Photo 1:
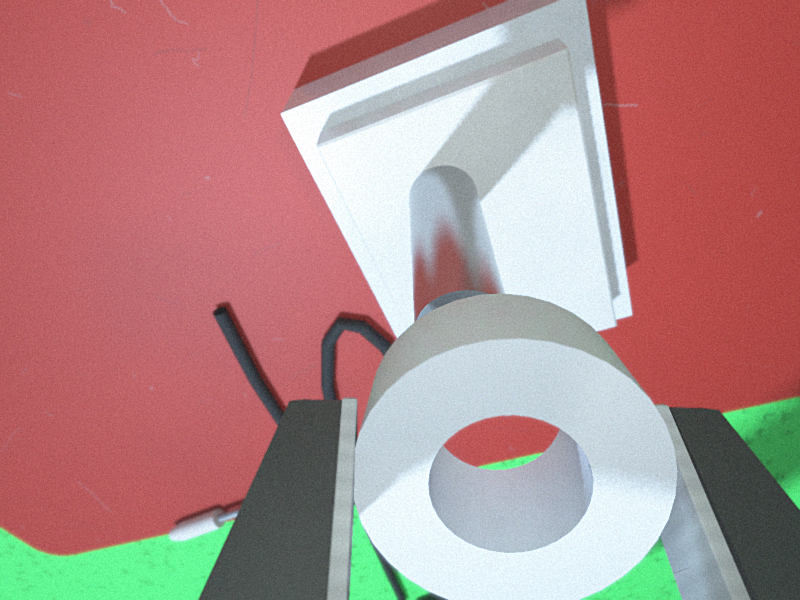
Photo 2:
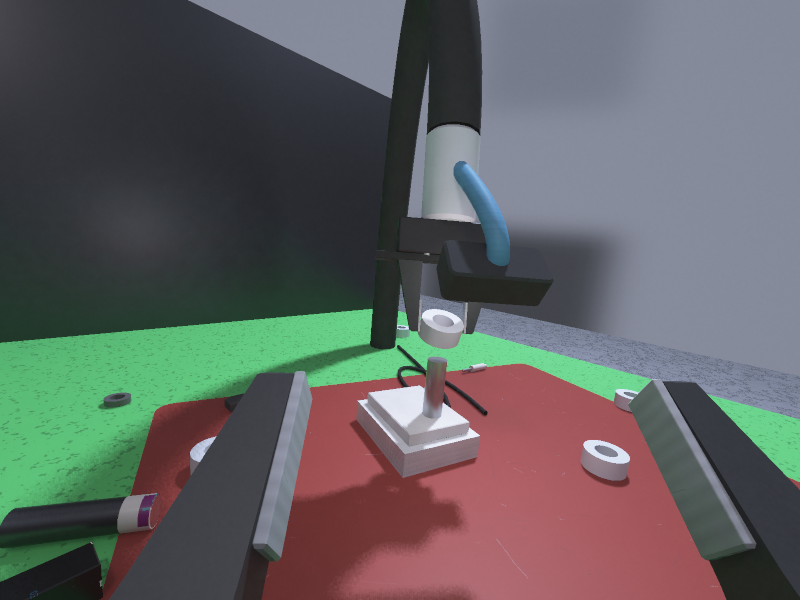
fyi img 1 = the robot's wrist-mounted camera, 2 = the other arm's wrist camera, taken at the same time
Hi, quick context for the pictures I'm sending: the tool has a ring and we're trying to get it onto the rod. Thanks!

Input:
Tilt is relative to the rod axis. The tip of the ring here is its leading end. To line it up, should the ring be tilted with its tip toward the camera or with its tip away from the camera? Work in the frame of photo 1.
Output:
Tilt it 20° with its tip toward the camera.
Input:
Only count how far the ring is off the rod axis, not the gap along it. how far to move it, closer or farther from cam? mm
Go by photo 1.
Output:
farther, 2.3 mm
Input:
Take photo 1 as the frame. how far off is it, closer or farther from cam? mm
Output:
closer, 2.3 mm
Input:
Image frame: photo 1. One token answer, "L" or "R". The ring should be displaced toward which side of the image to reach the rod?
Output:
L
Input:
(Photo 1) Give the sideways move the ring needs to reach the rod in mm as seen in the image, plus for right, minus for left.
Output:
-2.7 mm
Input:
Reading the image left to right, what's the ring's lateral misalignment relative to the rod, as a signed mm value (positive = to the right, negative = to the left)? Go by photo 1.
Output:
+2.7 mm
